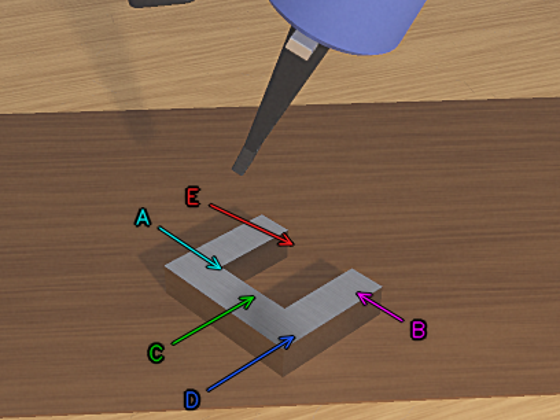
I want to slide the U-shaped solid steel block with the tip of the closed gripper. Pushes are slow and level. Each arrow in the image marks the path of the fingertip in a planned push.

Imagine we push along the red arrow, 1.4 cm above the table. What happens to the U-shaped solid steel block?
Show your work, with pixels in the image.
The push goes from (210, 205) to (291, 243).
In the image, it goes mostly right.
The center of mass is at (262, 295). Projected to the push's height, it's at (262, 288).
The push's line passes above the center of mass.
Pushing right, above the center of mass, turns it clockwise.
Answer: It slides, and turns clockwise by about 25° (seen from above).
